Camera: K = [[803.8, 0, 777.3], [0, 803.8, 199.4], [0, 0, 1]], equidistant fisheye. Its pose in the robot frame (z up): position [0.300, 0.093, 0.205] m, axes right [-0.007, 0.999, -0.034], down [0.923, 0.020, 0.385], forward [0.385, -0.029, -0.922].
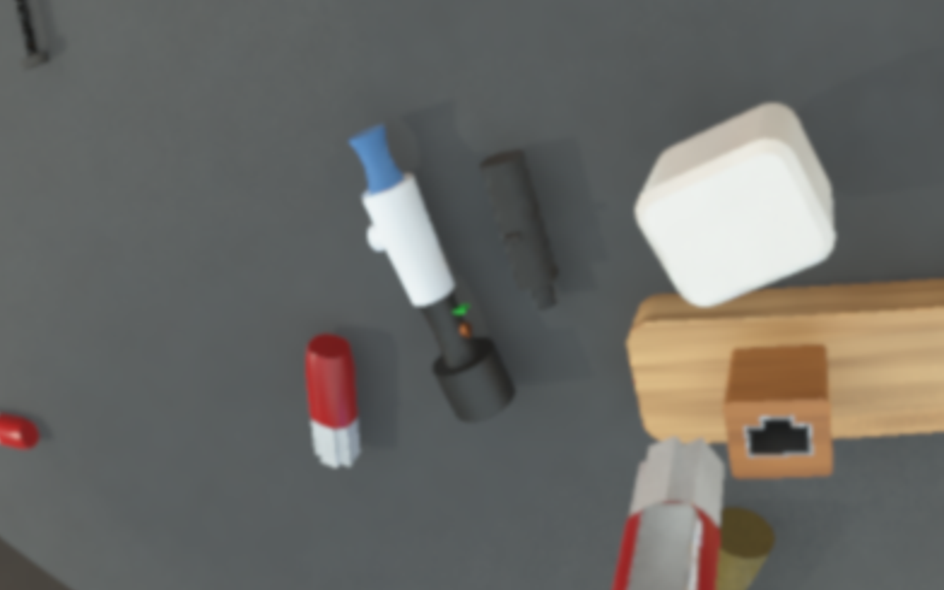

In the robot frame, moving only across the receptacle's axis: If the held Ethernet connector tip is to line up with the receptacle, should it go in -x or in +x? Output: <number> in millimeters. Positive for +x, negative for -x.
19.0

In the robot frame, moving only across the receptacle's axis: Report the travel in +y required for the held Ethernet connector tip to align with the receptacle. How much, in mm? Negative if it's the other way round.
14.5

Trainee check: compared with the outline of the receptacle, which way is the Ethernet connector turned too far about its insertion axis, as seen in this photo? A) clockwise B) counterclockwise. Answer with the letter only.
B

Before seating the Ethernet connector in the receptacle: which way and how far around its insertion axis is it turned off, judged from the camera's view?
counterclockwise 25°

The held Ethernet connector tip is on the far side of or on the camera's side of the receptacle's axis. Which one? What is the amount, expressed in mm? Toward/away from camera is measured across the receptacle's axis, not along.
Camera's side, 17.3 mm

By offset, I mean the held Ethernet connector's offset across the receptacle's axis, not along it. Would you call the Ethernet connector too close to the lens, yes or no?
Yes

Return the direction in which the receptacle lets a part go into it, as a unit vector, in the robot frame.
[0.00, 0.00, -1.00]

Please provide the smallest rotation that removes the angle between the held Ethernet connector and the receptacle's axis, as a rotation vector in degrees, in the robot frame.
[2, 0, 0]

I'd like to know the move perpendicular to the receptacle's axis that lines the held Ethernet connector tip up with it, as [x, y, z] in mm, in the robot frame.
[19.0, 14.5, 0.0]
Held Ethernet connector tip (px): (682, 463)
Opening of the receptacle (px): (779, 440)
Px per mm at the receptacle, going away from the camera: 3.8
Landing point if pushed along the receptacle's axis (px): (703, 360)
